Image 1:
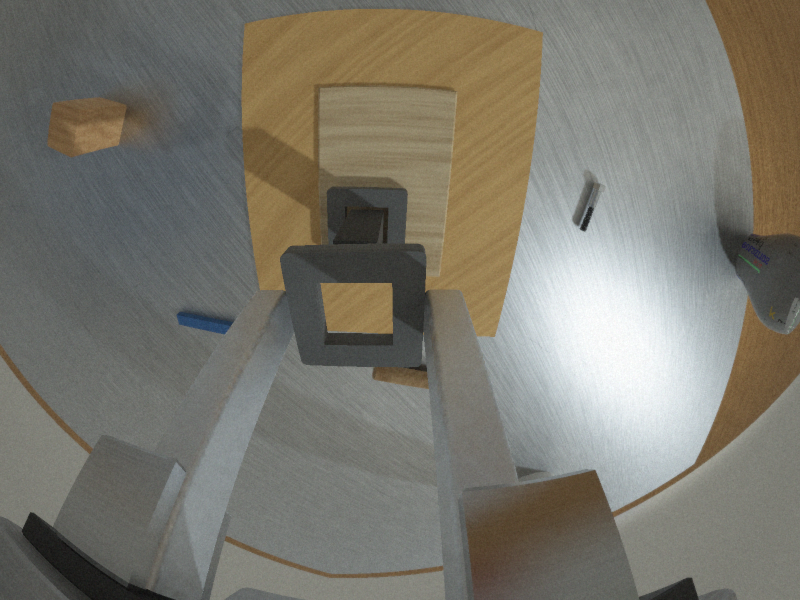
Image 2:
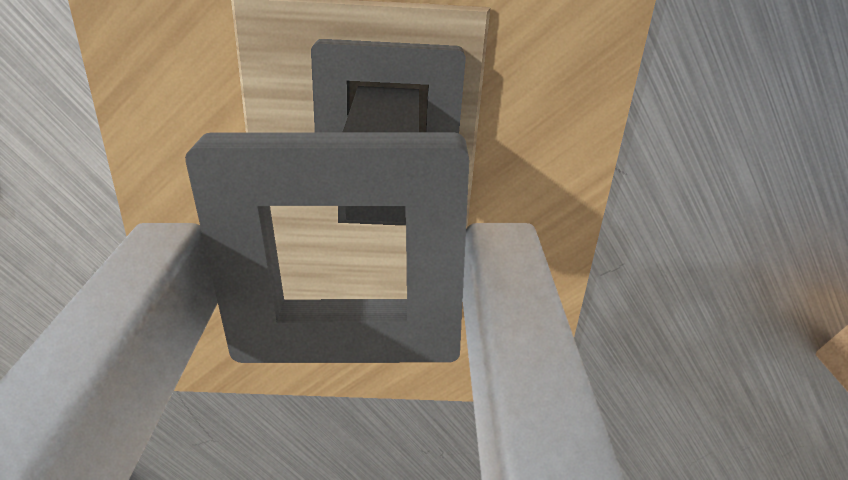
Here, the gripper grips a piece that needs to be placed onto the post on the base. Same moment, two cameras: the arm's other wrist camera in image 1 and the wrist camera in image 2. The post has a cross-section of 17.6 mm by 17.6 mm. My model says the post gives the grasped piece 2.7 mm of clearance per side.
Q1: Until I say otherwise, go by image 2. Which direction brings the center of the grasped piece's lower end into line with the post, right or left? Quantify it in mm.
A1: 4.7 mm right
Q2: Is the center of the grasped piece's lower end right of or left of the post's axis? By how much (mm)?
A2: 4.7 mm left
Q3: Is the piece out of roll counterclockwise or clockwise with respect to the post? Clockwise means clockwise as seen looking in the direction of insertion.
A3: Counterclockwise
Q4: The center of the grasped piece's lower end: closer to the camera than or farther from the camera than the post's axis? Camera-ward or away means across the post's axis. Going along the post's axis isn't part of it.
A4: Closer
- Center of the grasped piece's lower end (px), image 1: x=357, y=304
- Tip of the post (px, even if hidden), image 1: x=354, y=263
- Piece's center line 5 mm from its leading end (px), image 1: x=355, y=313
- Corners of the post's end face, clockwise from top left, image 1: x=337, y=246, x=371, y=248, x=371, y=279, x=338, y=278
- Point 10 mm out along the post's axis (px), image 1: x=351, y=274
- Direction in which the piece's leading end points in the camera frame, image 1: [0.00, -0.51, 0.86]
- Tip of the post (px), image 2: x=376, y=193
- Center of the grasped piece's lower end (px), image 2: x=341, y=246
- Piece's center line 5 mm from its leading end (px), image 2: x=338, y=262
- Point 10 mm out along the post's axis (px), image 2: x=373, y=215
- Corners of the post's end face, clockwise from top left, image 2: x=344, y=163, x=408, y=166, x=406, y=222, x=345, y=219
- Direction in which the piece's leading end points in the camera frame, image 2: [0.00, -0.52, 0.86]
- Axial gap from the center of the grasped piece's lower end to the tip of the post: 26.8 mm
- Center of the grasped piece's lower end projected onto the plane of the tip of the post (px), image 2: x=356, y=182
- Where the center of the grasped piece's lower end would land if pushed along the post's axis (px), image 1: x=365, y=269
